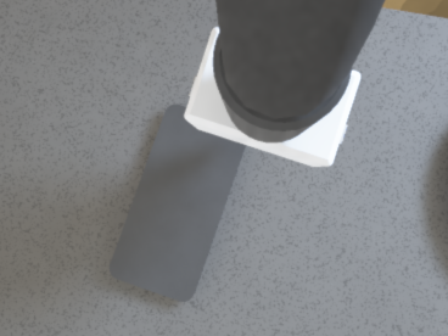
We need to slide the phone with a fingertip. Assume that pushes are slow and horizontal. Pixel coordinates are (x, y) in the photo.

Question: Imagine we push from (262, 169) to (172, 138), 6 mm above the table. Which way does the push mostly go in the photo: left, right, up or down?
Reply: left

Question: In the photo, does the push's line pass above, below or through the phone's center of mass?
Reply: Above it

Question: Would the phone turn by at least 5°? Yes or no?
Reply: Yes
